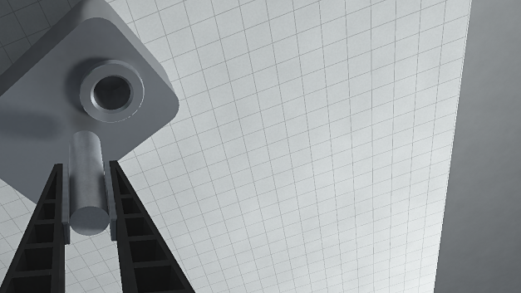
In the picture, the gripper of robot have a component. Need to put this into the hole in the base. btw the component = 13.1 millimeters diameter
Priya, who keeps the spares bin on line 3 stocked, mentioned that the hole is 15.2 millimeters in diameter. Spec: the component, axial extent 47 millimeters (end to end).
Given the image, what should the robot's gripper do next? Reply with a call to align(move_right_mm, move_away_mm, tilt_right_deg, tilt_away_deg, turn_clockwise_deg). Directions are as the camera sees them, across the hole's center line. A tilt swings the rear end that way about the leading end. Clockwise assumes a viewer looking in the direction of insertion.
align(13.7, -18.4, 0, 0, 0)
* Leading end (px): (84, 144)
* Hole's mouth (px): (112, 94)
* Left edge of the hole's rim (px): (93, 96)
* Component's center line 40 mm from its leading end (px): (88, 206)
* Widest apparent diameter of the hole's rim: 37 px
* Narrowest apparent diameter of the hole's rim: 34 px
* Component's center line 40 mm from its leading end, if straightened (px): (88, 207)
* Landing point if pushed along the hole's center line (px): (84, 136)
